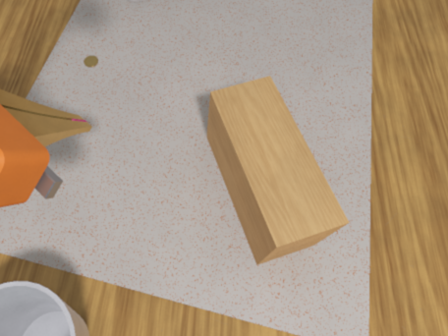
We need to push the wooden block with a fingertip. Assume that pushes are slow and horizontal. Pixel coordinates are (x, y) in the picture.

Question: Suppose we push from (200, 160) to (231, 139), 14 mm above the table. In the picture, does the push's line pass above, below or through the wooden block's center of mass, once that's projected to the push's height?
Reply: Above it

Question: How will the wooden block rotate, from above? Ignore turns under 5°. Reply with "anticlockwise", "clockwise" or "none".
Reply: clockwise
